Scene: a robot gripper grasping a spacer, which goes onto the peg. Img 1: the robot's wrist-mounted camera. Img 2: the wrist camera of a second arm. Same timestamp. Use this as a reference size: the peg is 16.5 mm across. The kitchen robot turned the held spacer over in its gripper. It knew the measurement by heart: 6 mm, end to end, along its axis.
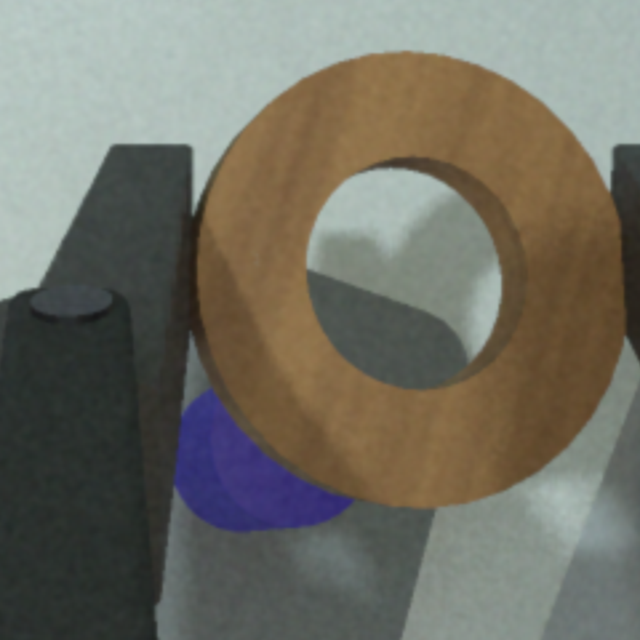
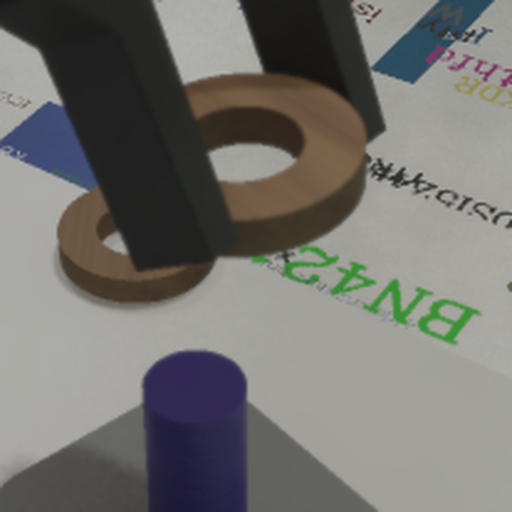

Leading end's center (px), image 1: (396, 278)
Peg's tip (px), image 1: (294, 437)
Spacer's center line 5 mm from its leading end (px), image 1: (413, 272)
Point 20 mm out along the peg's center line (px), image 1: (335, 423)
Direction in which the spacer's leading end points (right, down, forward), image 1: [-0.19, 0.30, 0.94]
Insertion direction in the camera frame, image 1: [-0.16, 0.35, 0.92]
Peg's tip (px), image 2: (194, 385)
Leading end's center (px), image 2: (244, 181)
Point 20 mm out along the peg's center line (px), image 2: (191, 288)
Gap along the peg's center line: 43.4 mm
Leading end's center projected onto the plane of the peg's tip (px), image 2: (243, 408)
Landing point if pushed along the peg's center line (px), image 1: (295, 340)
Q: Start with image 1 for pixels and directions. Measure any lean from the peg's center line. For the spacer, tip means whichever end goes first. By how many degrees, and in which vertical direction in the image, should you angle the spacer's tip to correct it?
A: 3° down
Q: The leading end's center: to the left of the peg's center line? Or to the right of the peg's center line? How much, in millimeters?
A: Right, 0.2 mm
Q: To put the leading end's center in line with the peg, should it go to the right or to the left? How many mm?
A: Left, 0.2 mm
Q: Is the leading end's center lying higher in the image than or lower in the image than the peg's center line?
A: Higher
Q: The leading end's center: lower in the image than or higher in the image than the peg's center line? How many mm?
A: Higher, 9.2 mm
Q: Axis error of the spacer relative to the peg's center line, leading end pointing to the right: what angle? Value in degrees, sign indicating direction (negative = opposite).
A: -2
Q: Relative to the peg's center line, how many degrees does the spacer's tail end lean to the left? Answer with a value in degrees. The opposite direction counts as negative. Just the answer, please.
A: -2
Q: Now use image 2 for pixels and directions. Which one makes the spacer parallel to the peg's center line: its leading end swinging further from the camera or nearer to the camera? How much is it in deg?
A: 0°
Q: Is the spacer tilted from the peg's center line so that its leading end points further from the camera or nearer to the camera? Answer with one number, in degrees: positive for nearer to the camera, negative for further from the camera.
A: 0
